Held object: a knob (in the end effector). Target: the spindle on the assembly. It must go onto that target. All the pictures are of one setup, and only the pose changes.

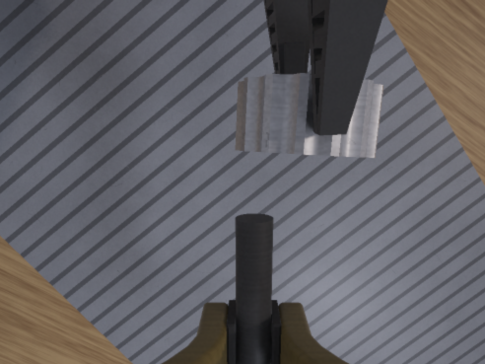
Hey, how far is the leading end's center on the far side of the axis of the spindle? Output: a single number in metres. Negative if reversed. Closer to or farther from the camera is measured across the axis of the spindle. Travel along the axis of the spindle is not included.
0.001

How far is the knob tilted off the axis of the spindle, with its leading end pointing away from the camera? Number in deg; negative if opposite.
-5

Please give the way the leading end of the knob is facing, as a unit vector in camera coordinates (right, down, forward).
[-0.05, 0.97, 0.23]

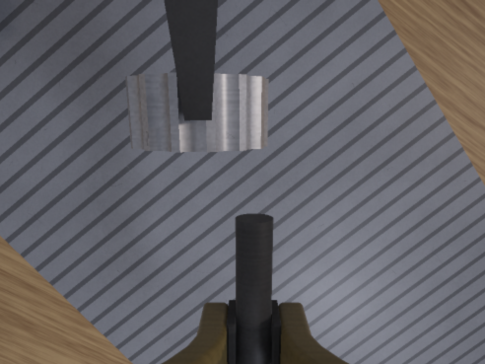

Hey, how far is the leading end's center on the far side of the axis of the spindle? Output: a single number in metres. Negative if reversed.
0.003

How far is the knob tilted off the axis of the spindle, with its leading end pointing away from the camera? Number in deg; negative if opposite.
0

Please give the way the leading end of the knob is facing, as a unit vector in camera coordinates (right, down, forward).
[0.00, 0.95, 0.30]

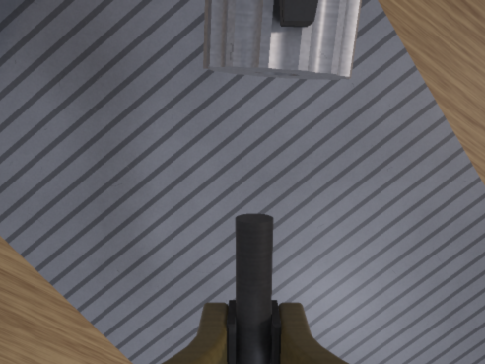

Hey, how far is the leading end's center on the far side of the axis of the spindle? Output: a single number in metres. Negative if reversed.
0.000

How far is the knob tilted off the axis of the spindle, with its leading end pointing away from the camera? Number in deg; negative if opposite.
1

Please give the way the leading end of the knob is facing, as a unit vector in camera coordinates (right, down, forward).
[-0.07, 0.94, 0.33]

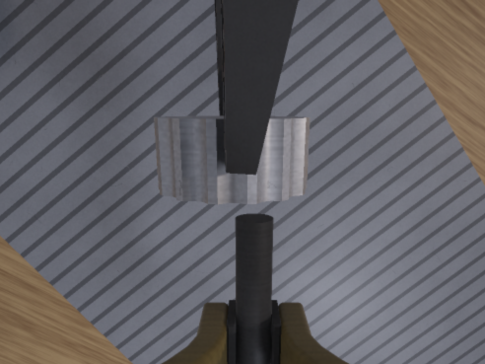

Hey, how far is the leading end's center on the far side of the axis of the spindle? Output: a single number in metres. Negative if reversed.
-0.008

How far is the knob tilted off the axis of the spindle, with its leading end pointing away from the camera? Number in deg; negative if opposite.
0

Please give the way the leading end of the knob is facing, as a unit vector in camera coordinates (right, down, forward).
[0.00, 0.95, 0.31]

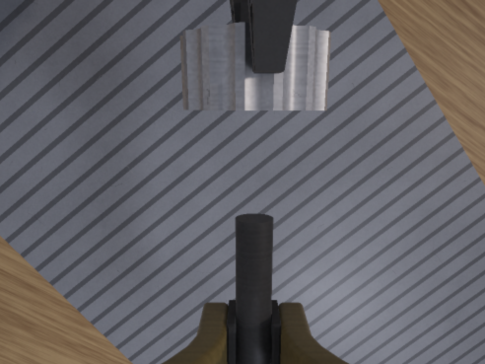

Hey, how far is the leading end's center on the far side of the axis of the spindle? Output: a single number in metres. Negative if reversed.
0.000

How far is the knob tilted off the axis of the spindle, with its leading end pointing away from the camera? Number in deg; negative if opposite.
0

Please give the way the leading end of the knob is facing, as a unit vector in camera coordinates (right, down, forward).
[0.00, 0.95, 0.31]

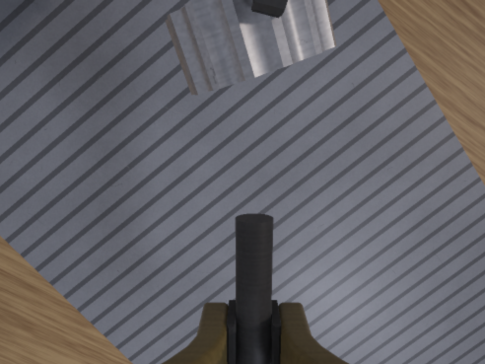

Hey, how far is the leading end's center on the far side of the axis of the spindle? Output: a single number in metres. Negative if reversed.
-0.002

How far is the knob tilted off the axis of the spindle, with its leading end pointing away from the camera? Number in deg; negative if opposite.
7

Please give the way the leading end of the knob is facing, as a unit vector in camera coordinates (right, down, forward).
[0.31, 0.86, 0.40]

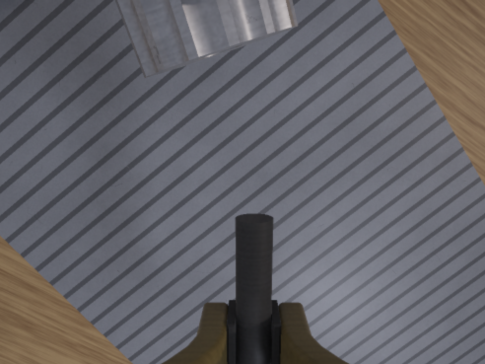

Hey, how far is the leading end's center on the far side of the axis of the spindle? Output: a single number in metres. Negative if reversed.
-0.007

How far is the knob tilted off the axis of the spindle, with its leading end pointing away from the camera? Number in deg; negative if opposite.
6

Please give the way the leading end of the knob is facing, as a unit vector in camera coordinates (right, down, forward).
[0.29, 0.87, 0.40]

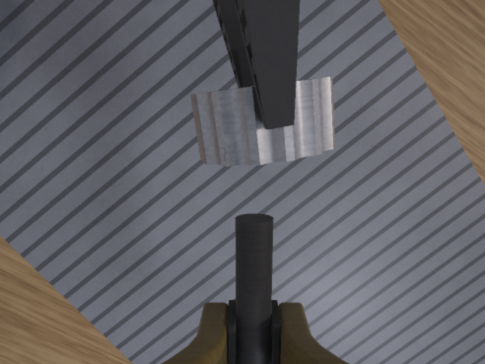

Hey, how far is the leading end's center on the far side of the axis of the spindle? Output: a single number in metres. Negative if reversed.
0.003

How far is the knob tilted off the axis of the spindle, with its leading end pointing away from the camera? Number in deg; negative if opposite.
3

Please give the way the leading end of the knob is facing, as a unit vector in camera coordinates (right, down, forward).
[0.12, 0.93, 0.36]
